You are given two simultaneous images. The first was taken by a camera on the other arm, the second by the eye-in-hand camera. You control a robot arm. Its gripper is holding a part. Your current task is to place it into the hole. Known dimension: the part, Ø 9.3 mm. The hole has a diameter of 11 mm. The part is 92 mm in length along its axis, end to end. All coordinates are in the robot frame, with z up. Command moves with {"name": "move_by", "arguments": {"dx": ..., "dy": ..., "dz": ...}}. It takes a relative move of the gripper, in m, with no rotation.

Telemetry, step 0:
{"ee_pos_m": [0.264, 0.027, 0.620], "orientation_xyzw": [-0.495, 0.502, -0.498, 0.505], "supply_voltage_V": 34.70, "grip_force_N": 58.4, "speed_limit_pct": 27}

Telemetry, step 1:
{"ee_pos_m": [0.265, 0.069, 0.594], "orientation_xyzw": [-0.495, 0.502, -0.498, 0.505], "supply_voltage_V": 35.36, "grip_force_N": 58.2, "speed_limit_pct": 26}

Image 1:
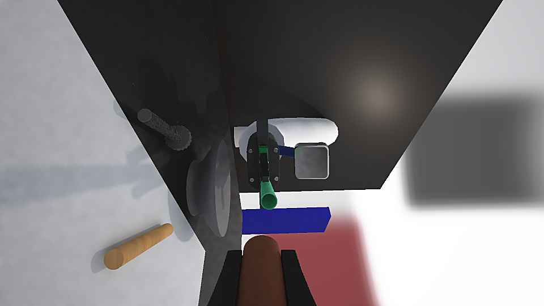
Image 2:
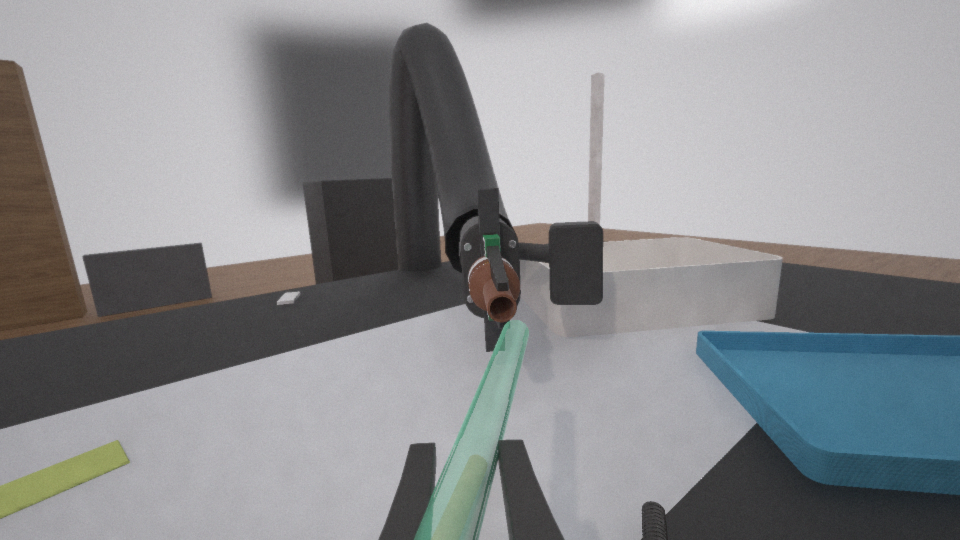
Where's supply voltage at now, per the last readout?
35.36 V
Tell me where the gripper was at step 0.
[0.264, 0.027, 0.620]
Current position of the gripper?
[0.265, 0.069, 0.594]
